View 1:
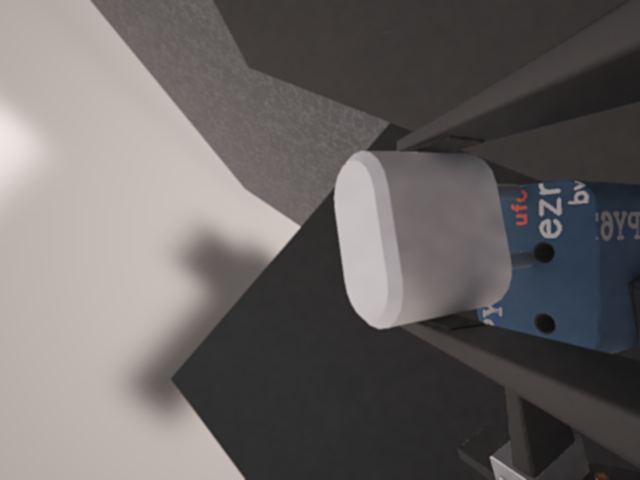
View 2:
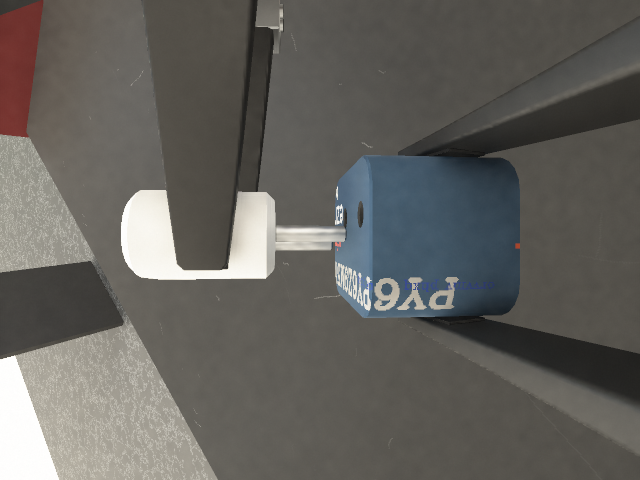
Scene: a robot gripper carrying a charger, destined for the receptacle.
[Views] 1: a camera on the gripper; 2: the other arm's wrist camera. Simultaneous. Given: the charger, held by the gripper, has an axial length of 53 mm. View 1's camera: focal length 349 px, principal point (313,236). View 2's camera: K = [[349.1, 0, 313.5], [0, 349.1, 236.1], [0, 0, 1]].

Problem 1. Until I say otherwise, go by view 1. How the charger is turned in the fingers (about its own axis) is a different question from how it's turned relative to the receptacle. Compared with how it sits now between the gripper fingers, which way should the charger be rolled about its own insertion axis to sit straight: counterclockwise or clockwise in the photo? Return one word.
clockwise
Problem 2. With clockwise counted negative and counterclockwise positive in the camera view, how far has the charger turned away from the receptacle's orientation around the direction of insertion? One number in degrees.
+8.7°
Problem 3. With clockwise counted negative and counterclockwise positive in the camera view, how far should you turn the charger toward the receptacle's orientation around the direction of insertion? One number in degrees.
-8.7°
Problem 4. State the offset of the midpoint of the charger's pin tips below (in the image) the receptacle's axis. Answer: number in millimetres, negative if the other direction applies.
-18
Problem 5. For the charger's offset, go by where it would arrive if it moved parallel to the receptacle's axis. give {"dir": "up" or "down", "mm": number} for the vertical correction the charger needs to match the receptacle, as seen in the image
{"dir": "down", "mm": 18}
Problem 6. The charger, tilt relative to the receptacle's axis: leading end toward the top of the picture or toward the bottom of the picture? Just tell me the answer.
up
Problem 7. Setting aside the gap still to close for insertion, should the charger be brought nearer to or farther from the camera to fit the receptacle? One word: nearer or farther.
nearer
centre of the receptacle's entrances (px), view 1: (544,288)
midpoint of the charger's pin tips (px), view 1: (521,225)
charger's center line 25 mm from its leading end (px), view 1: (454,231)
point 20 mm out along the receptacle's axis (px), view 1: (490,294)
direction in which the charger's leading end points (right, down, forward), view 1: [0.91, -0.07, 0.40]
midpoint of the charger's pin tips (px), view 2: (338,239)
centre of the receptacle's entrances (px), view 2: (351,216)
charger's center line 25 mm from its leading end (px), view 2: (251,239)
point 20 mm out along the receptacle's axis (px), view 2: (269,216)
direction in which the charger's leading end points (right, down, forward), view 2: [0.99, 0.00, 0.14]
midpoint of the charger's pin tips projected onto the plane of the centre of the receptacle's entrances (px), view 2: (340,239)
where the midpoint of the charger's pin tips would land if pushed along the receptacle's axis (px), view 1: (523,225)
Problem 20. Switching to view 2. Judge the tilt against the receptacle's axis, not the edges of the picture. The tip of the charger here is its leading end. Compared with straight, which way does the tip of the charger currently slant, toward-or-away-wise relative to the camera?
Away from the camera
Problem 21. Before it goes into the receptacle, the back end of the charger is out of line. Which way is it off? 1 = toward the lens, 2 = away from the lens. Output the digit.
1
